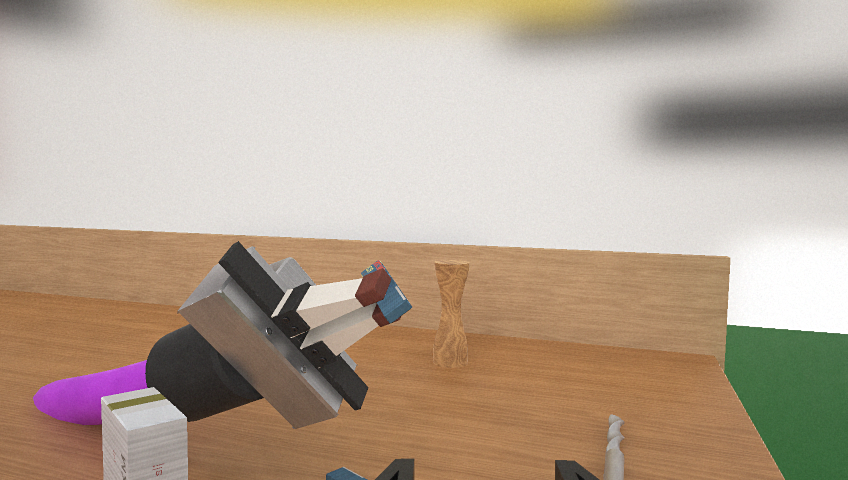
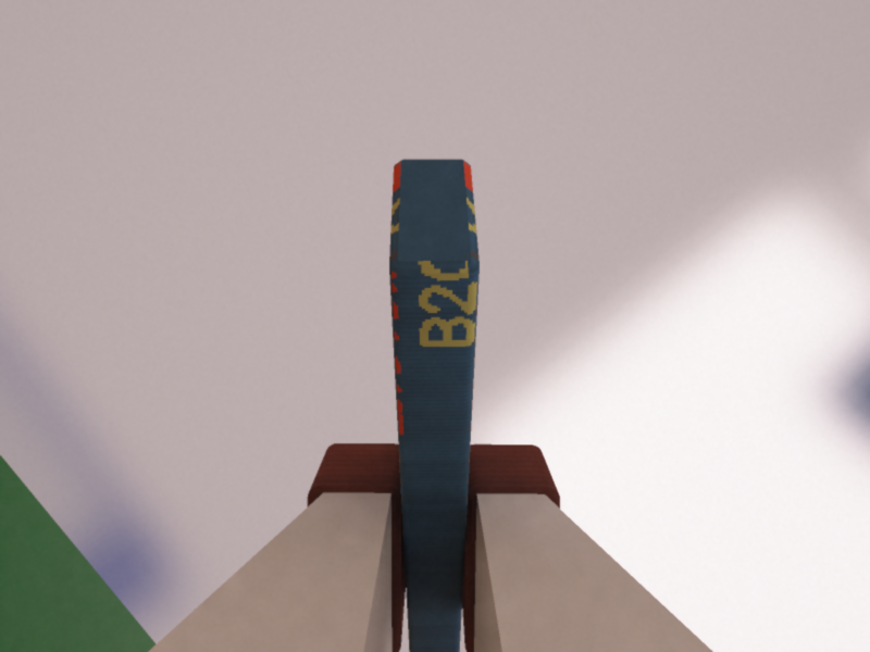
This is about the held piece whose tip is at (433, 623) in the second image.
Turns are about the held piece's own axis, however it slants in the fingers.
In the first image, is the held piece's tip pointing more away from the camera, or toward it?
toward
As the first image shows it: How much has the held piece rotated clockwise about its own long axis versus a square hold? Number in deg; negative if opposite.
1
